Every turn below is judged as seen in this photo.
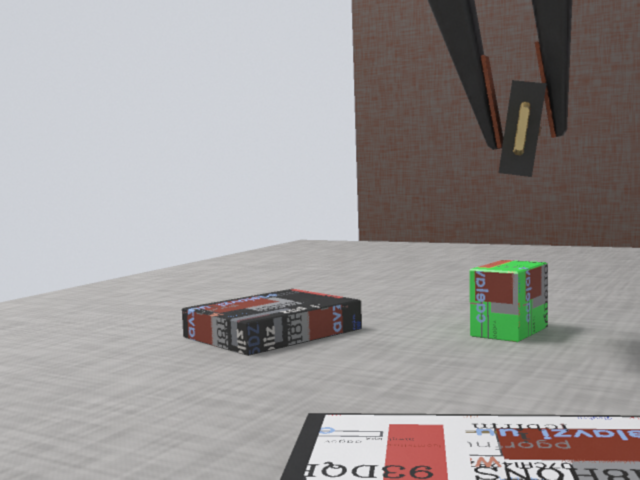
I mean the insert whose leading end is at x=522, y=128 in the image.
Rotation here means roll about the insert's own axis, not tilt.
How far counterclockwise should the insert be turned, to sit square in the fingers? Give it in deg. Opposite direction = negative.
19
